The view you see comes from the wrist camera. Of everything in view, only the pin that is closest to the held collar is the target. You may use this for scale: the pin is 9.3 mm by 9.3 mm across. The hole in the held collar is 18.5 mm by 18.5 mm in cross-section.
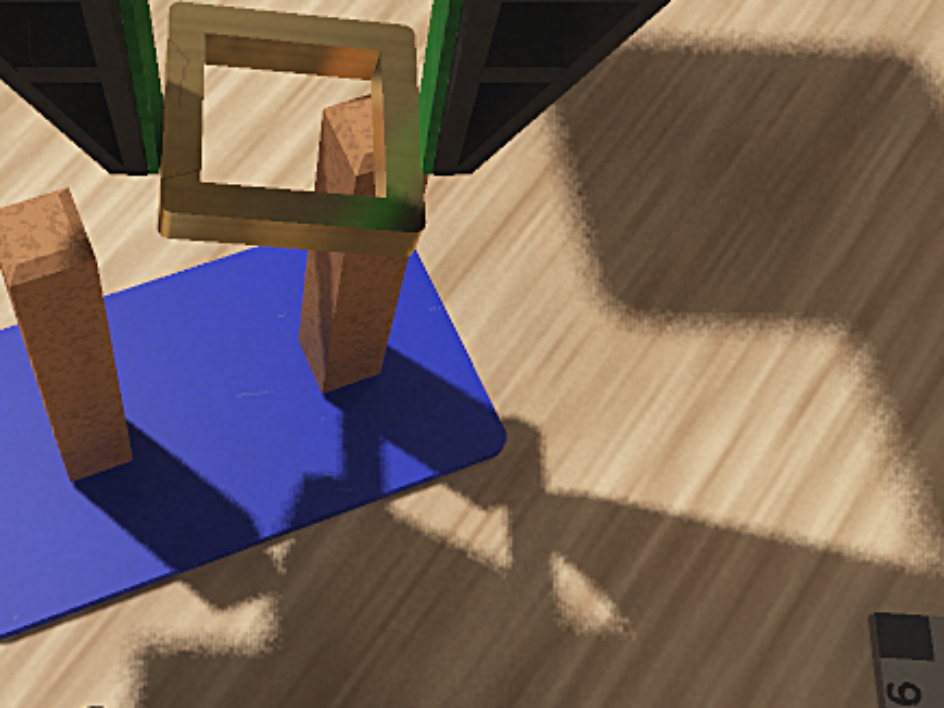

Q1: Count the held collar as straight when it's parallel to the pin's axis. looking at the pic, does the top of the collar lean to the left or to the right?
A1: right

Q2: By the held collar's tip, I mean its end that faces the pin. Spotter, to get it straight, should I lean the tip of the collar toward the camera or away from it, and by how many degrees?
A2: Away from the camera, 3°

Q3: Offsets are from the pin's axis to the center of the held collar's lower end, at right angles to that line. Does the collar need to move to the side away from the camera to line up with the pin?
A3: Yes

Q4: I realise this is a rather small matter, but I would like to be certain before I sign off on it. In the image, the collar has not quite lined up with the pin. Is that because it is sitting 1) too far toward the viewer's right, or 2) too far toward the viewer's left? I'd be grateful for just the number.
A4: 2

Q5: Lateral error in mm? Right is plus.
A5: -9.5 mm

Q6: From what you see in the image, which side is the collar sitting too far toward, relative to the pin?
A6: The left

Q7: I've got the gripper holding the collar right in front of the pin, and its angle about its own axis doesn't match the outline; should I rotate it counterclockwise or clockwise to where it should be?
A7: Rotate it 22° counterclockwise.

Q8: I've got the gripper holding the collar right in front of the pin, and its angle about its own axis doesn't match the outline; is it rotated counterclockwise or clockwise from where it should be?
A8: It's rotated 22° clockwise from where it should be.
